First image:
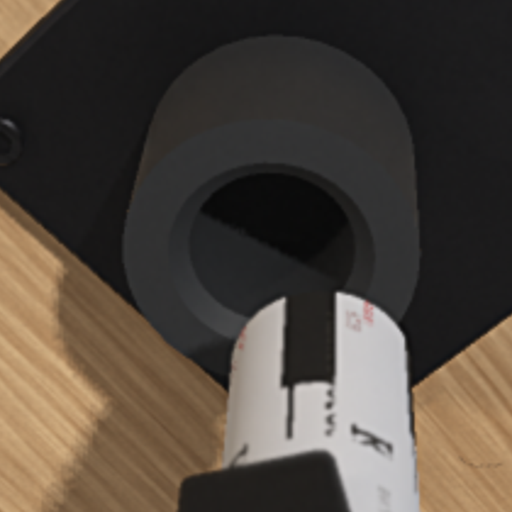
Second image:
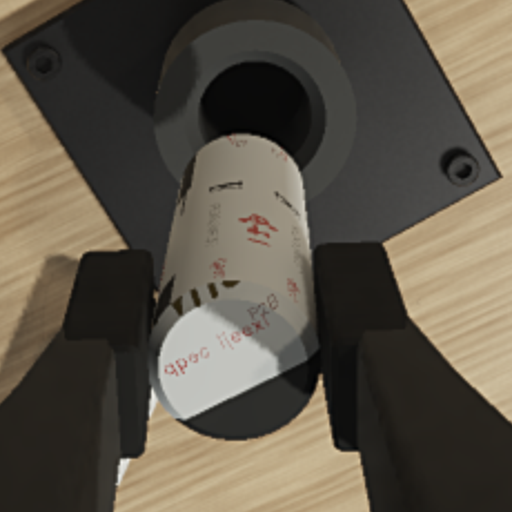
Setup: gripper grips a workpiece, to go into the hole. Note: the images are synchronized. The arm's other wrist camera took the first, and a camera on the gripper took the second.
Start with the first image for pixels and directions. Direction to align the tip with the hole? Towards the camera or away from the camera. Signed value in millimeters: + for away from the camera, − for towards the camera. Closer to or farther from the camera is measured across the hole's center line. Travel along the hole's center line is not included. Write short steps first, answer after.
The first image: tip at (321, 360), hole at (271, 258)
The second image: tip at (242, 190), hole at (255, 119)
Let g be the gap along the axis, d the offset away from the first image's camera, and s the offset to the right in the first image
s ≈ 5.6 mm
In the first image it looks 9.0 mm out along the axis: 0.48 g + 0.88 d - 0.03 s = 9.0
In the second image it looks -2.9 mm across the axis (right is positive): -0.92 d - 0.38 s = -2.9
Solving: g = 17.6 mm, d = 0.8 mm
Final answer: -0.8
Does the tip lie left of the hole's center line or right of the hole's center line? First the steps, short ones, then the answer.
Tip at (321, 360), hole at (271, 258)
Gap along the axis ≈ 17.7 mm
Pushed straight in, it lands at (325, 269)
Its miss has a component of 54.3 px right
Scale that way ≈ 9.71 px/mm
Offset = 54.3 / 9.71 = 5.6 mm
Final answer: right
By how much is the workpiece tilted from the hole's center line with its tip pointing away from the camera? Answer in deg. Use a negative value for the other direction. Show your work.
Tip at (321, 360)
10 mm back along its center line: (320, 423)
If it were straight, that would be at (319, 420)
The difference has a component of 3.0 px away from the camera
At about 9.26 px/mm, that's 3.0 / 9.26 = 0.3 mm
Its back end leans asin(0.3 / 10) = 2° that way, so its tip points towards the camera
Final answer: -2
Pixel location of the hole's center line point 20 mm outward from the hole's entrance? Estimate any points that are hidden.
(261, 362)
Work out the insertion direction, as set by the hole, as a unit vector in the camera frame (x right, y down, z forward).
[0.02, -0.60, 0.80]
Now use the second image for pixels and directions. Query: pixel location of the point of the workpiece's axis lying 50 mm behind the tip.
(233, 362)
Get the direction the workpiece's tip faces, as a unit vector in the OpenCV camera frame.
[0.03, -0.23, 0.97]
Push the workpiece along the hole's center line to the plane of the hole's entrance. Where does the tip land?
(239, 152)
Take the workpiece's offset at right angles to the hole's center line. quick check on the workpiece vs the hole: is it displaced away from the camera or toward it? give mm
away from the camera, 4.9 mm
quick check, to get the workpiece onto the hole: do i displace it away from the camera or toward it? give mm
toward the camera, 4.9 mm
